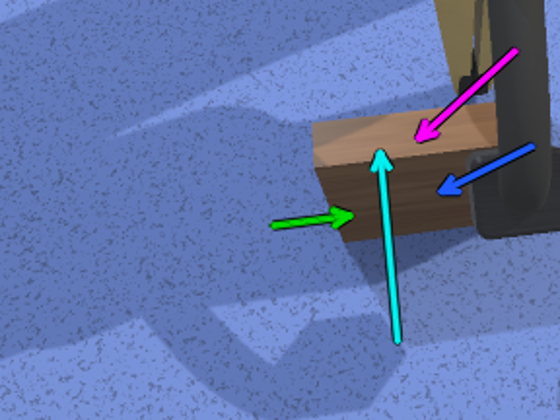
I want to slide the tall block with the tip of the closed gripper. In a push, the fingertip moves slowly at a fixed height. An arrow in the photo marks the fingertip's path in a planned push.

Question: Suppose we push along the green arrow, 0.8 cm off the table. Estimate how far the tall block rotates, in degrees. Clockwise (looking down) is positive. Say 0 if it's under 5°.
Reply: 0
